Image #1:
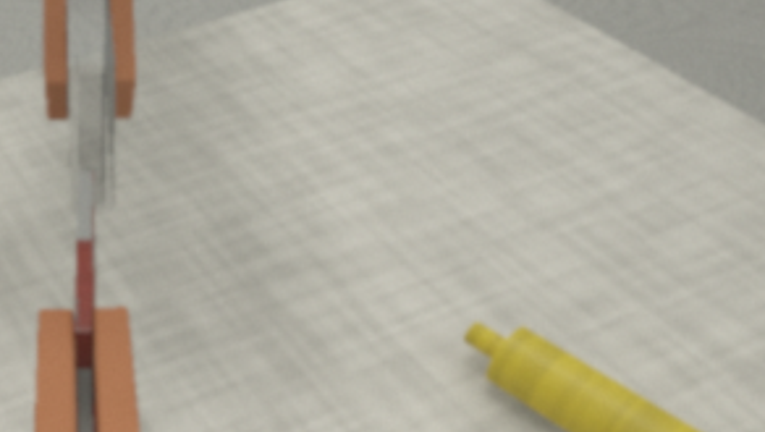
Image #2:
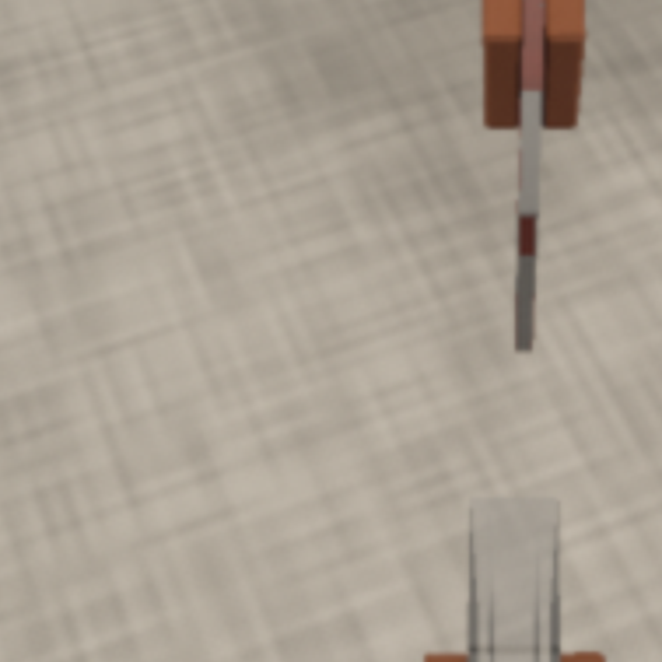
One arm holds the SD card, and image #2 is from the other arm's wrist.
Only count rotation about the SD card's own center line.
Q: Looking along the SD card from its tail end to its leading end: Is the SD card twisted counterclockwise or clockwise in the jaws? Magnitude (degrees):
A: 0°
